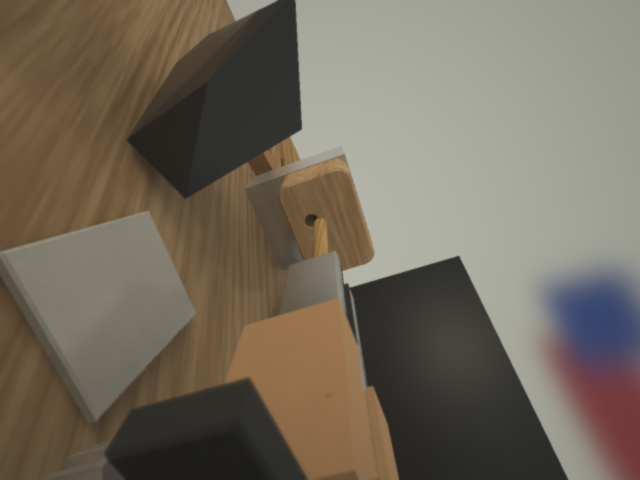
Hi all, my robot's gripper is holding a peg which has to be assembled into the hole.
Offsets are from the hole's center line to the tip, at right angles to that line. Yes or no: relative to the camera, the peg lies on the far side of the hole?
No

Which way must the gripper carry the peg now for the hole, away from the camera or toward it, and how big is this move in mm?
Away from the camera, 1.7 mm.

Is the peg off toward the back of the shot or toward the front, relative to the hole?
Toward the front

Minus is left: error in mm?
5.2 mm

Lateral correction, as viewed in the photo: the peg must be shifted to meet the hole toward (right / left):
Left

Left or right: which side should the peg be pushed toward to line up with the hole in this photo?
left

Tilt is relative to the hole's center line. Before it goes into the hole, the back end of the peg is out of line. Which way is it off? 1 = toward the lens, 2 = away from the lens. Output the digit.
2
